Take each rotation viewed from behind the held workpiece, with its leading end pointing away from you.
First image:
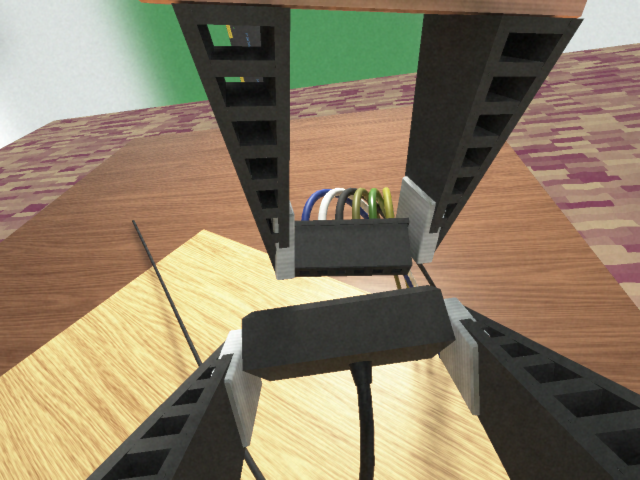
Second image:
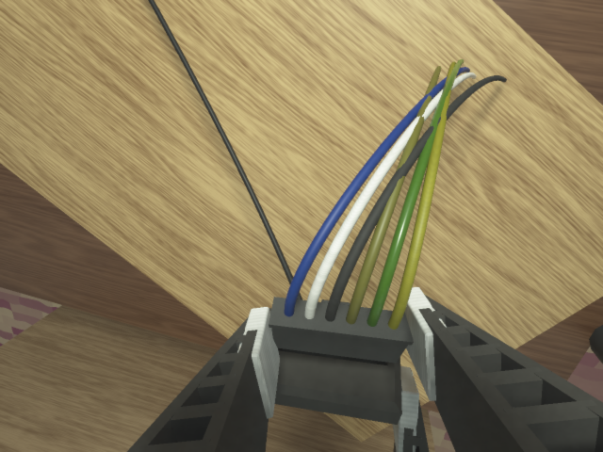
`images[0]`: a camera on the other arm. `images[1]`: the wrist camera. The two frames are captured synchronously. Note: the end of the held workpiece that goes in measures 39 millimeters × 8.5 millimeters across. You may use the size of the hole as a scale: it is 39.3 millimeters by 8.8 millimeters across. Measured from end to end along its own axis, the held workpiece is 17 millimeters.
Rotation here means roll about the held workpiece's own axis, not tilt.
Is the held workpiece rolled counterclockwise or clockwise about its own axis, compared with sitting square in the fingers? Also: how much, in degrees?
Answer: 11° clockwise
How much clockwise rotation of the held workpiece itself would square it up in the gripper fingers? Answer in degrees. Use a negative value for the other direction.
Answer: -11
